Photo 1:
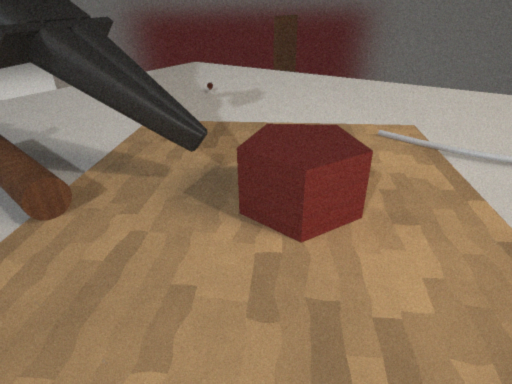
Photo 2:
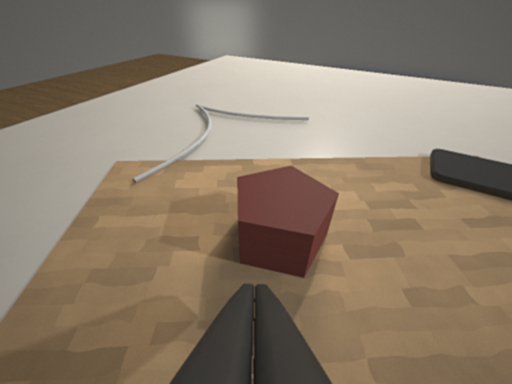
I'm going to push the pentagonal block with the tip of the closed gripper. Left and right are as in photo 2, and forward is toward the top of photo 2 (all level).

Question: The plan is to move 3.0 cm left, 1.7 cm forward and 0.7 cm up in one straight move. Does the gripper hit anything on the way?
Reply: No
